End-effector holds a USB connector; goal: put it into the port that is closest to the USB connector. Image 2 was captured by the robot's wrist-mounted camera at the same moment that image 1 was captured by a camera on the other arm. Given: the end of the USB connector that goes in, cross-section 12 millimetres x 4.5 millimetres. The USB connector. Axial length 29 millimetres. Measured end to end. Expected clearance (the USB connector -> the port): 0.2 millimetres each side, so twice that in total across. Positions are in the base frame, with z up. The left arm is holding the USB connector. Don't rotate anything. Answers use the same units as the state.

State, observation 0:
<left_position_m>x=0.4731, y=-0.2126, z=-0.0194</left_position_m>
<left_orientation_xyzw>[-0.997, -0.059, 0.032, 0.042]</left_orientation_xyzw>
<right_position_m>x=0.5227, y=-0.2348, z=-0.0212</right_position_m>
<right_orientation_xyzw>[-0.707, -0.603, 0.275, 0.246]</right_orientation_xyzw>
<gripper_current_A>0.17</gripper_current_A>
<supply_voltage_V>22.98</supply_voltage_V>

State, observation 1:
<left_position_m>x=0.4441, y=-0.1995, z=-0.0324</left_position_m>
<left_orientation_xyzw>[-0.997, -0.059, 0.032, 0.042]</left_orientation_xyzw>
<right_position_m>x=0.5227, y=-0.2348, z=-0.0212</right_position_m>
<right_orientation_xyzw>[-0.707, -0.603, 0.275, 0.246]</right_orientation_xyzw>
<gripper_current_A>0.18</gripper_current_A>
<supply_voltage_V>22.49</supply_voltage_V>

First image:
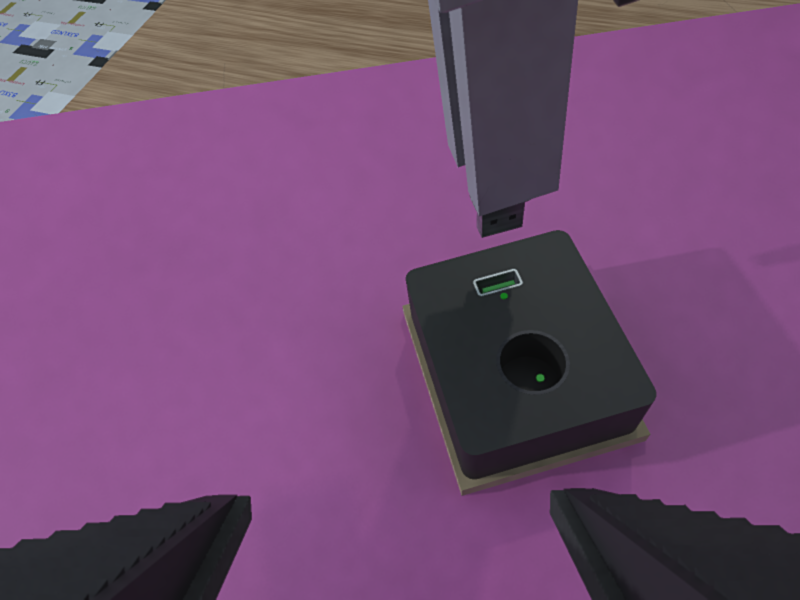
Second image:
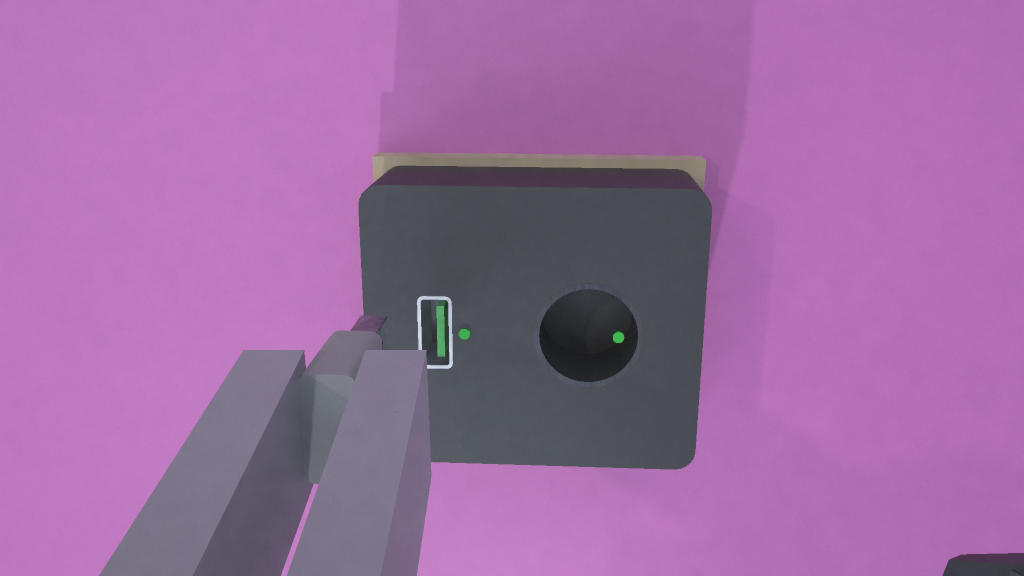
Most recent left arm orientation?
[-0.997, -0.059, 0.032, 0.042]
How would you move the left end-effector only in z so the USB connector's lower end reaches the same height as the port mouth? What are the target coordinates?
x=0.4441, y=-0.1995, z=-0.0483
